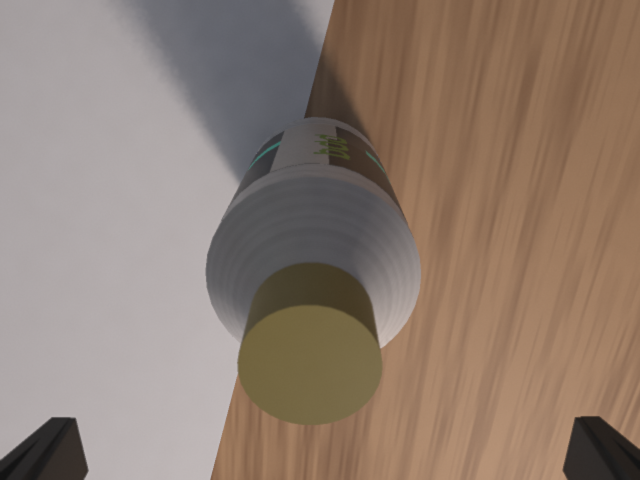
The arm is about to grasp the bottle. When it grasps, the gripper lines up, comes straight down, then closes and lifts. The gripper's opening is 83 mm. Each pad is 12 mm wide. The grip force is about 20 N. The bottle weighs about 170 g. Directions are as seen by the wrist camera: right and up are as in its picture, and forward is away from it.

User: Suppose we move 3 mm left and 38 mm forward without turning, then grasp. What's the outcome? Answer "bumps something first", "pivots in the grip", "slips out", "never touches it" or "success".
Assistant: slips out
